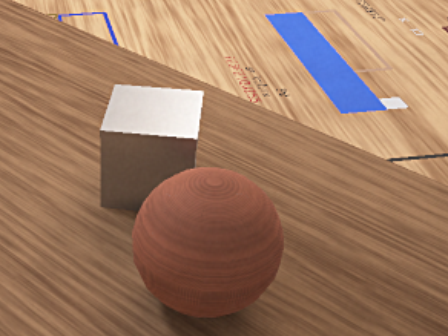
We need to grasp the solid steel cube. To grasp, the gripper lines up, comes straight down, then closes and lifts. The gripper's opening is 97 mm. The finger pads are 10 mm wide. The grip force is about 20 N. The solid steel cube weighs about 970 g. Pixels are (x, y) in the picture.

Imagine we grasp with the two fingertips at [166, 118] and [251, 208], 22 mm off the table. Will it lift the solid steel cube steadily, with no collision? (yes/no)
no
